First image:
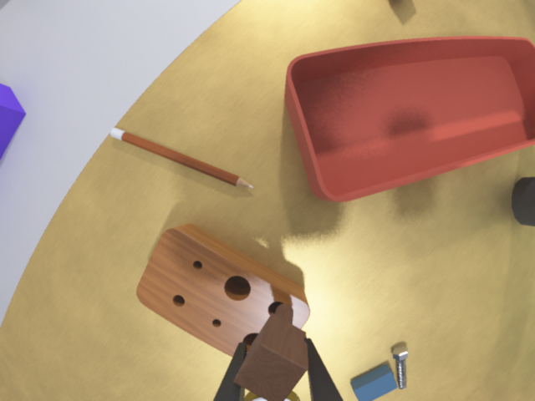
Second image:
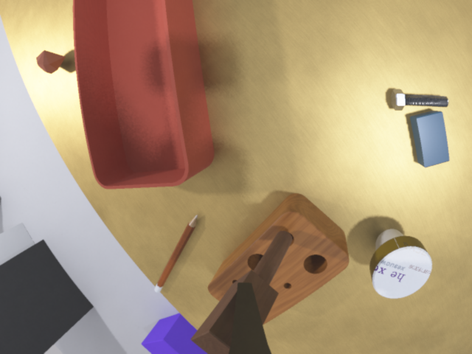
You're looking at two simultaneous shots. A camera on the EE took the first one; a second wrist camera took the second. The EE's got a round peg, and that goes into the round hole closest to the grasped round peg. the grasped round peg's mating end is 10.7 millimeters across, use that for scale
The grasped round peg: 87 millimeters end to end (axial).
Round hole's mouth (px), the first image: [277, 310]
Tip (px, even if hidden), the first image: [284, 311]
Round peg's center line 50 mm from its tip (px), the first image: [278, 339]
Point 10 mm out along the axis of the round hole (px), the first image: [277, 316]
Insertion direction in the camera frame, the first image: [0.03, -0.03, 1.00]
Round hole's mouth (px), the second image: [285, 239]
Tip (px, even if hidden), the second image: [284, 236]
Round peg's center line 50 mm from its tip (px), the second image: [253, 290]
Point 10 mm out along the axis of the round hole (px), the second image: [283, 247]
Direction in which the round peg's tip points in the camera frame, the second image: [0.44, -0.34, 0.83]
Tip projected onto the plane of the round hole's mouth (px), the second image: [285, 233]
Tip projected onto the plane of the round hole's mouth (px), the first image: [284, 309]

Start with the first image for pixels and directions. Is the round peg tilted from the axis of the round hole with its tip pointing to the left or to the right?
Right

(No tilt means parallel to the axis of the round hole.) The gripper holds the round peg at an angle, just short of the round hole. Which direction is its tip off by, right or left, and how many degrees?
Right, 4 degrees

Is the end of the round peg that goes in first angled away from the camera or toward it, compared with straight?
away

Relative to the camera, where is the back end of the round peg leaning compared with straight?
Toward the camera

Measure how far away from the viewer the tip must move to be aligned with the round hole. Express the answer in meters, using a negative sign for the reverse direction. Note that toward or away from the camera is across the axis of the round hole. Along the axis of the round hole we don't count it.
0.0005

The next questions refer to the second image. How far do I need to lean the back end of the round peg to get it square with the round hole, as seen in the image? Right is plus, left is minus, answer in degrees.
8°

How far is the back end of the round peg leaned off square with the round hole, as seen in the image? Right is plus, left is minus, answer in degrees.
-8°
